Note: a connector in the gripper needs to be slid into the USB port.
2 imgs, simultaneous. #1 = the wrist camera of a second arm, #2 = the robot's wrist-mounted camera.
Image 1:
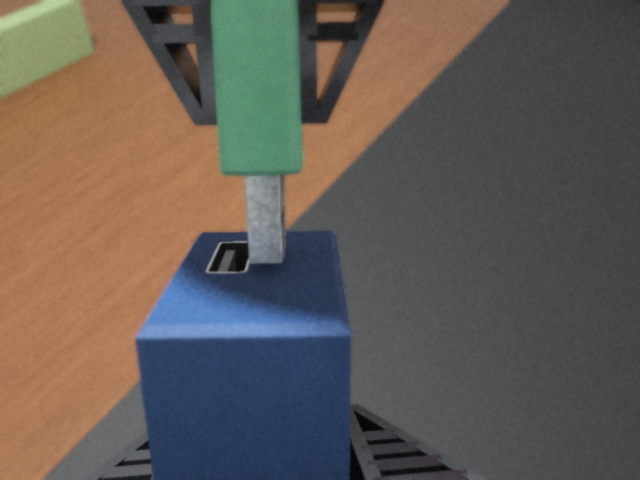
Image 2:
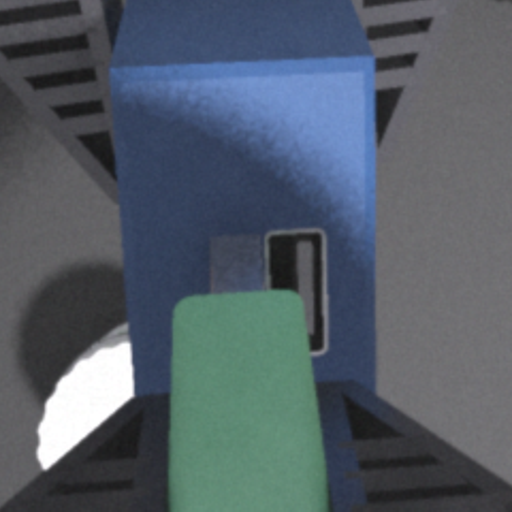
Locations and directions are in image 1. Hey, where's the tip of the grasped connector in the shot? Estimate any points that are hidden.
[269, 253]
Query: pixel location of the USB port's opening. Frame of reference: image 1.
[232, 256]
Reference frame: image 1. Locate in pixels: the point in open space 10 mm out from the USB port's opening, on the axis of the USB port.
[227, 188]
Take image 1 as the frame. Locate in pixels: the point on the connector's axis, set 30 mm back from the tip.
[260, 30]
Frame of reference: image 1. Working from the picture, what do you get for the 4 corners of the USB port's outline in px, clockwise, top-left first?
[221, 242], [253, 242], [244, 272], [207, 272]
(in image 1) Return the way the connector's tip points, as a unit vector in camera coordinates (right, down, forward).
[0.02, 0.97, 0.23]
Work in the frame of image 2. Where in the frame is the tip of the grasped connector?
[236, 290]
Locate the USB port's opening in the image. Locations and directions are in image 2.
[296, 293]
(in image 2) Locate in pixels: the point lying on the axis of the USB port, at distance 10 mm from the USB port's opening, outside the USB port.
[304, 353]
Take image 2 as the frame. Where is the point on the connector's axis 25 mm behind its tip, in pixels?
[248, 496]
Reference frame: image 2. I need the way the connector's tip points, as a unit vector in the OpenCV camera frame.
[-0.12, -0.37, 0.92]
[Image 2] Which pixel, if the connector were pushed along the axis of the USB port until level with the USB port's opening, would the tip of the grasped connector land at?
[236, 286]
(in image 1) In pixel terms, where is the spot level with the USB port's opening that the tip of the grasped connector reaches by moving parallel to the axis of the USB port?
[269, 258]
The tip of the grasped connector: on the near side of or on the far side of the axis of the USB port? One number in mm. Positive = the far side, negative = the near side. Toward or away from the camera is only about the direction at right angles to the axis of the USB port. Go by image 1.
-1.8
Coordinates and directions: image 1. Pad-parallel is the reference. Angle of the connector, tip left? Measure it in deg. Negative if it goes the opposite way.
0
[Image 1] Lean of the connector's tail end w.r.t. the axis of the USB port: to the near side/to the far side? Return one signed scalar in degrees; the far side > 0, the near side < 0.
6
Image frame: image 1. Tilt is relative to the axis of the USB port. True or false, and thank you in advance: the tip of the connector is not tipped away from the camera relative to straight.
True
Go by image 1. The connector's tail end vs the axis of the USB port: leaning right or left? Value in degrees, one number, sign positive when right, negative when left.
0
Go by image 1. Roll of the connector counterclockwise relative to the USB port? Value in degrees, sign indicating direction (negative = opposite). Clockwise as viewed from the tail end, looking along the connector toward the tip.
0
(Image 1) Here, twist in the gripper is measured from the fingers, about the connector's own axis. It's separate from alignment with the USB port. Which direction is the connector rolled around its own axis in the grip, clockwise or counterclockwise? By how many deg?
0°
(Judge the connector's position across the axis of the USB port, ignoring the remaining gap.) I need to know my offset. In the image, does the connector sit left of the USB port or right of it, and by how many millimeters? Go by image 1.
Right of it, 5.3 mm
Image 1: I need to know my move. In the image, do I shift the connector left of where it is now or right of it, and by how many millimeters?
Left of it, 5.3 mm
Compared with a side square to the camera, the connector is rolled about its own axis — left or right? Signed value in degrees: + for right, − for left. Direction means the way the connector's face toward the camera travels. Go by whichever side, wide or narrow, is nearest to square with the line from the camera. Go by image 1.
-5
